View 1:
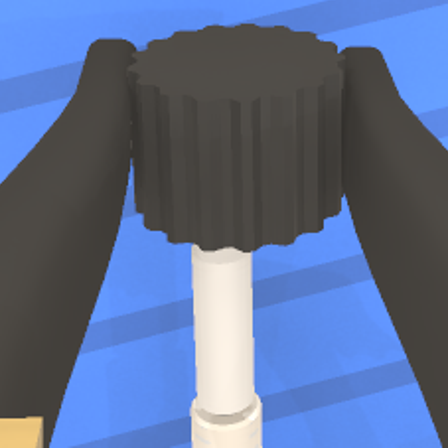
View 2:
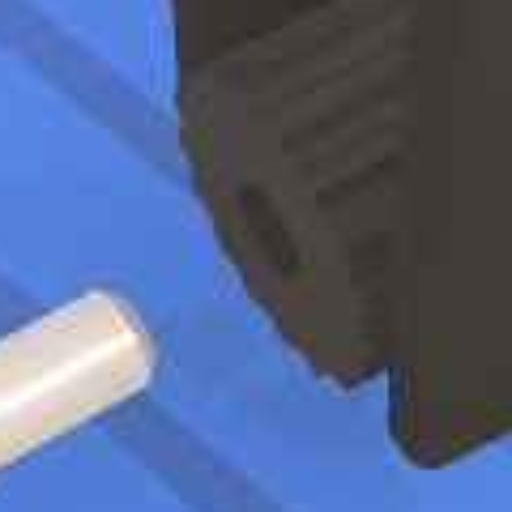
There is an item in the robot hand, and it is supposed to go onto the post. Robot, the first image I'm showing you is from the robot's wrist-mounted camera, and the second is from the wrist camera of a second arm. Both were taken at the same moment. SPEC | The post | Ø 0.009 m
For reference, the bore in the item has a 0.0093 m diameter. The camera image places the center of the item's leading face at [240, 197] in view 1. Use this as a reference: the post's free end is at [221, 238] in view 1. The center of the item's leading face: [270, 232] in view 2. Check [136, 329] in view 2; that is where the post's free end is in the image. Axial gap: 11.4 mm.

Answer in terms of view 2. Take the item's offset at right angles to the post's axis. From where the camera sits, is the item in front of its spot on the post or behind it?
in front
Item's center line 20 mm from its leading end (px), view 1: [237, 63]
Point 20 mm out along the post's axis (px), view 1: [217, 116]
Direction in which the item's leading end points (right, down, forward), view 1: [-0.01, 0.96, 0.29]
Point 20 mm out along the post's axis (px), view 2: [337, 219]
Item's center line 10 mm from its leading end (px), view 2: [372, 176]
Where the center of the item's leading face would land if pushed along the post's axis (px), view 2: [149, 297]
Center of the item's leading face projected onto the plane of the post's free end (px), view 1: [242, 268]
